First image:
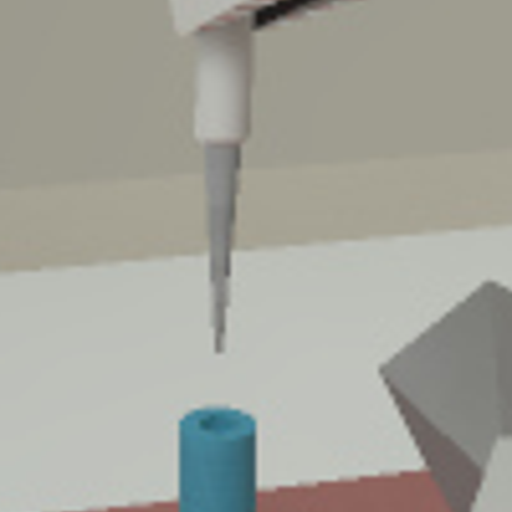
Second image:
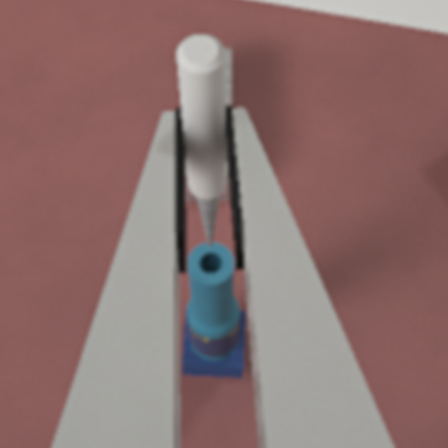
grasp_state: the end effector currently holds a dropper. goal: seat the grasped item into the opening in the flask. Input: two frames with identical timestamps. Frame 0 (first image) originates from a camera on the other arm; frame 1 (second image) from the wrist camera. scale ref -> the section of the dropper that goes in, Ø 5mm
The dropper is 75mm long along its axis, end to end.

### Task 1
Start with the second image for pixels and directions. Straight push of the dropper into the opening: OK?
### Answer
Yes. It's lined up and straight, so push it straight in.
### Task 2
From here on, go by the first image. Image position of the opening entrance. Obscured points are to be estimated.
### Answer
(218, 423)
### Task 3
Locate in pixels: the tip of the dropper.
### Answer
(218, 351)
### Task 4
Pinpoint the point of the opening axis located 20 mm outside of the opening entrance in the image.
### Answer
(219, 287)
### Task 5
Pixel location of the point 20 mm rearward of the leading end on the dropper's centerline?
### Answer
(221, 211)
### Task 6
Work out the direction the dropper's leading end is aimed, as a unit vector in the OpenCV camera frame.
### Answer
[-0.08, 0.94, 0.34]
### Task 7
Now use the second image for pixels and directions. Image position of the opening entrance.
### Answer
(210, 263)
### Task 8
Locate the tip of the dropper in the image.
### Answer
(210, 244)
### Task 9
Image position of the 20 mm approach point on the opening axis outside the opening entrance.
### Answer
(209, 228)
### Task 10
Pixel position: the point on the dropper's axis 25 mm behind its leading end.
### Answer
(208, 195)
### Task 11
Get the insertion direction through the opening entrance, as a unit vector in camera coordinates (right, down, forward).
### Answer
[0.03, 0.59, 0.81]
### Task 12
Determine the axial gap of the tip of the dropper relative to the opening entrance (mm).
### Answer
10.7
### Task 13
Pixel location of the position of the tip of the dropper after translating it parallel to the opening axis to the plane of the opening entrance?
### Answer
(211, 262)
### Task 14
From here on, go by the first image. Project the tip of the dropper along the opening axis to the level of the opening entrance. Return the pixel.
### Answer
(218, 422)
